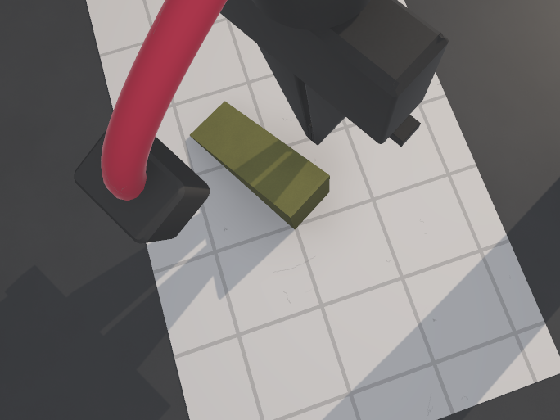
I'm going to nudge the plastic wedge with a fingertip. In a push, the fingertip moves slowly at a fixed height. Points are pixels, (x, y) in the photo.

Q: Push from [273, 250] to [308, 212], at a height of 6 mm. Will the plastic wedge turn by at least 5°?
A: Yes.
